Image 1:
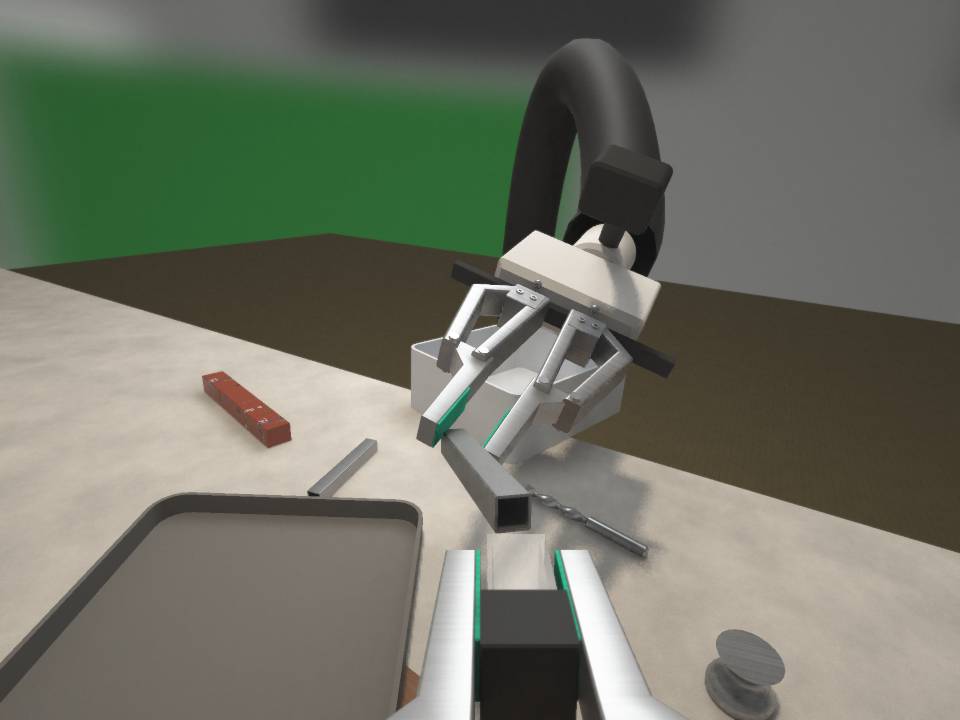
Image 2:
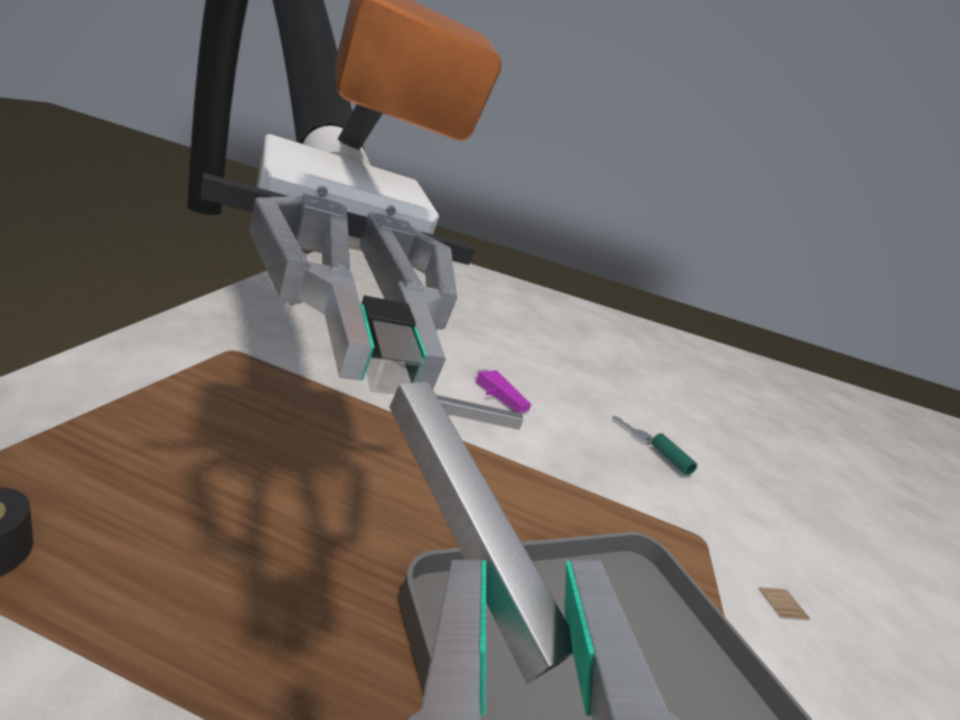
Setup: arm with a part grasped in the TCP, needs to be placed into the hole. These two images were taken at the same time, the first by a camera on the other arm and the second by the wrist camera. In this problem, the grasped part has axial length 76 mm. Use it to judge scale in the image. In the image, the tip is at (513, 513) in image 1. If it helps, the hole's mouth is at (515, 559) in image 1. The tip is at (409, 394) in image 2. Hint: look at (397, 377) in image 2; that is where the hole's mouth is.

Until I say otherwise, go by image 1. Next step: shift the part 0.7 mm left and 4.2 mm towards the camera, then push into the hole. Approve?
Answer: Not yet. That move goes the wrong way. Tilt the part's back end 16° right and 6° towards the camera, pivoting on its tip. Shift the part 0.7 mm left and 4.2 mm away from the camera. Then push it straight in.
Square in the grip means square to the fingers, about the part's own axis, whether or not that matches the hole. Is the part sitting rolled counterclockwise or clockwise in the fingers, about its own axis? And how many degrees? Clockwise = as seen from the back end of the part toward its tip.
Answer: Clockwise, 27°
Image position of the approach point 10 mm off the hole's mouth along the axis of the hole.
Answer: (512, 535)
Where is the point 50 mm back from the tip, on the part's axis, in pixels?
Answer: (468, 459)
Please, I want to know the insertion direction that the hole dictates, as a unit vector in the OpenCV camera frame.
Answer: [0.00, 0.23, -0.97]
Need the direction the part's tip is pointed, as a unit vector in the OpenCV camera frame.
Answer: [0.26, 0.09, -0.96]
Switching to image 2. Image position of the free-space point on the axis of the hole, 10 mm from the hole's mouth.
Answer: (403, 398)
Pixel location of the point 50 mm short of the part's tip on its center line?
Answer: (493, 551)
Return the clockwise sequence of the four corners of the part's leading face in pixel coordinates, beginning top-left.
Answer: (399, 384), (429, 381), (418, 404), (388, 408)
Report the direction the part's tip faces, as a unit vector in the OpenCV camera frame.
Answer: [-0.47, -0.69, 0.55]
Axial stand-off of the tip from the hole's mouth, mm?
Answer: 13.7 mm
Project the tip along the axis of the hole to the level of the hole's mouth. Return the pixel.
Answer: (400, 366)
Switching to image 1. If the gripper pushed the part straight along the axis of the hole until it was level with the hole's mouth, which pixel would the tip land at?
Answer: (516, 543)
